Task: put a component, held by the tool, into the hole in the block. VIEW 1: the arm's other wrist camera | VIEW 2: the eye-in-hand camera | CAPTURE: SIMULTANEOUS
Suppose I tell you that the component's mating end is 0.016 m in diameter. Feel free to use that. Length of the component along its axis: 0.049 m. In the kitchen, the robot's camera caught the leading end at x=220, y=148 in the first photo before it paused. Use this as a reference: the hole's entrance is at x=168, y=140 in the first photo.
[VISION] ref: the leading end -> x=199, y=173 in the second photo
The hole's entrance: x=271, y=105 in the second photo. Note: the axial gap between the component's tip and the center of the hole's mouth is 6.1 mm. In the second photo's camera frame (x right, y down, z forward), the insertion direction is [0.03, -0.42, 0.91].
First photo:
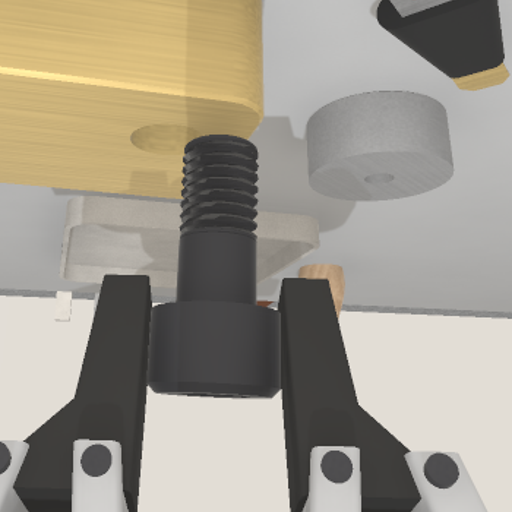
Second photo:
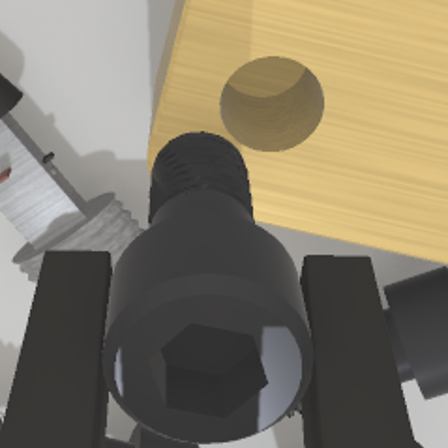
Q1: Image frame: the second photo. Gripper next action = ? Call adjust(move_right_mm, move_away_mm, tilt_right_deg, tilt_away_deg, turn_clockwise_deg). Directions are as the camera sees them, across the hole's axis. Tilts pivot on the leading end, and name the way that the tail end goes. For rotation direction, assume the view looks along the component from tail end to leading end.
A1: adjust(12.8, -8.3, -1, 0, 0)
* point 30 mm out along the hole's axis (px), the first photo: x=163, y=269
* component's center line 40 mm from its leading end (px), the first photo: x=214, y=343
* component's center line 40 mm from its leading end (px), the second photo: x=206, y=322
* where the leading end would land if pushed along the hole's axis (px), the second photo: x=199, y=156
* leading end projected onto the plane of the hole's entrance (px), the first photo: x=221, y=122
